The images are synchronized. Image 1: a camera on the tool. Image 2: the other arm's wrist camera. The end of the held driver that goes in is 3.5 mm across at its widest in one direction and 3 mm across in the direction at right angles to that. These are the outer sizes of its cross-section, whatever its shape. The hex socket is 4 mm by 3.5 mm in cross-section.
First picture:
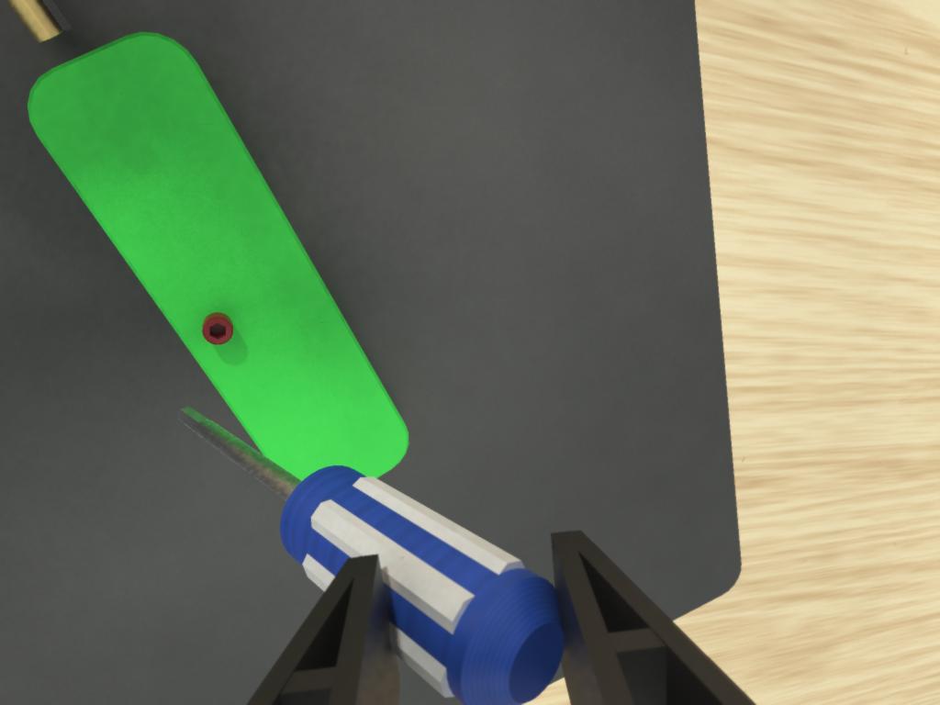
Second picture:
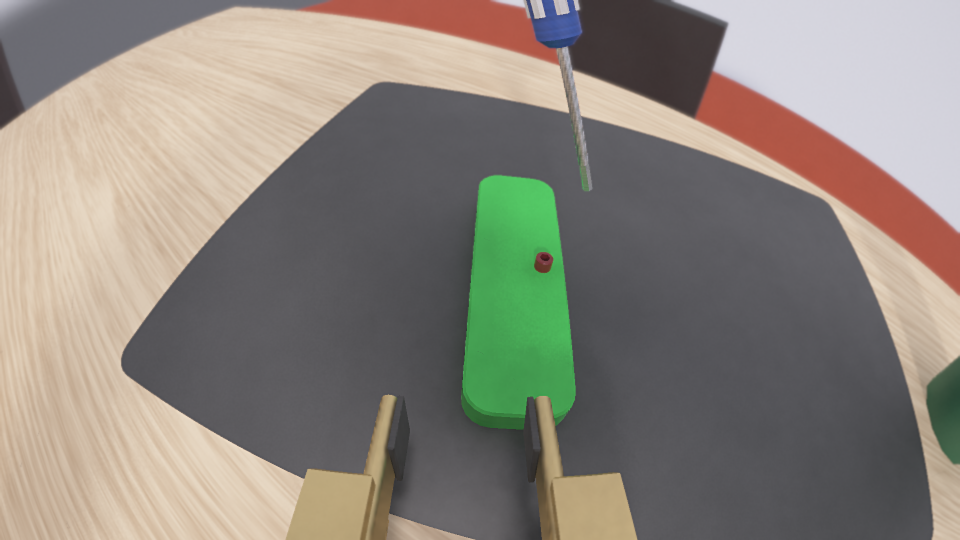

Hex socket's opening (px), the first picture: (217, 331)
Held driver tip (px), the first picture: (185, 414)
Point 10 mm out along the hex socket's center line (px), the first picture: (217, 342)
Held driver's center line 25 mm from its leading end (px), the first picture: (239, 452)
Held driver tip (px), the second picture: (587, 189)
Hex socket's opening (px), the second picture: (545, 257)
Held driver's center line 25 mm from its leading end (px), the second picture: (576, 122)
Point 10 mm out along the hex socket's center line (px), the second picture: (550, 238)
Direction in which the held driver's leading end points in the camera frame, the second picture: [0.27, 0.75, 0.61]
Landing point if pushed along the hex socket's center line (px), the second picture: (568, 251)
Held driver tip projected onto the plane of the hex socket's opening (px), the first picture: (191, 368)
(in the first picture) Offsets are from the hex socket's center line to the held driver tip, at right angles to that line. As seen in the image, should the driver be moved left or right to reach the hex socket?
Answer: Right
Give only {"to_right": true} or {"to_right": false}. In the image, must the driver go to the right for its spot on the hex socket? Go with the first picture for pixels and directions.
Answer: {"to_right": true}
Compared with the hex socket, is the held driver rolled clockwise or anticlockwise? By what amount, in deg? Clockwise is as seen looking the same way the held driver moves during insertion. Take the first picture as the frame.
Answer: 19.4 degrees clockwise
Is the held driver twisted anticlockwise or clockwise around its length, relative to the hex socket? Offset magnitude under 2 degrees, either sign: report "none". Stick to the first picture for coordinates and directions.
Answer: Clockwise
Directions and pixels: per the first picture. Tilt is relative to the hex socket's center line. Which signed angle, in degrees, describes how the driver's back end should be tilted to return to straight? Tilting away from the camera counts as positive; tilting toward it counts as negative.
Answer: +6.0°
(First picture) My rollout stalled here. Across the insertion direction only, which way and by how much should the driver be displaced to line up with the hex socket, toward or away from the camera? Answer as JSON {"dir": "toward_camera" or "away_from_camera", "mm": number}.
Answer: {"dir": "toward_camera", "mm": 9.5}
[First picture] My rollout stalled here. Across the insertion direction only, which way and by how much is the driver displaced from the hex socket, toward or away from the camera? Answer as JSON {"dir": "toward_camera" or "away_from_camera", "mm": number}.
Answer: {"dir": "away_from_camera", "mm": 9.5}
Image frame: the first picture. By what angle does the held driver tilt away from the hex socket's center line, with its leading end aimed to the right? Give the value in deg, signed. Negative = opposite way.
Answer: -21.1
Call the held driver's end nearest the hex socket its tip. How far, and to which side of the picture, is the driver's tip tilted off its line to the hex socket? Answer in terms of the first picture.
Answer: 21.1° to the left
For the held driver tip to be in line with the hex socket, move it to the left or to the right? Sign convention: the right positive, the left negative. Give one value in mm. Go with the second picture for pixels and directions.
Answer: -7.9
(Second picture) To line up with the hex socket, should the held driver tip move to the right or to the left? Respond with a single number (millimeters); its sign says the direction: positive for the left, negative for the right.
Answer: 7.9
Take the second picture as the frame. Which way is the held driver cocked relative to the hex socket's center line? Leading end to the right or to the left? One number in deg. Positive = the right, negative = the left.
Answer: 21.9
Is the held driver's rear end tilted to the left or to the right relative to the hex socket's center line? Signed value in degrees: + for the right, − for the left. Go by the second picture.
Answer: -21.9
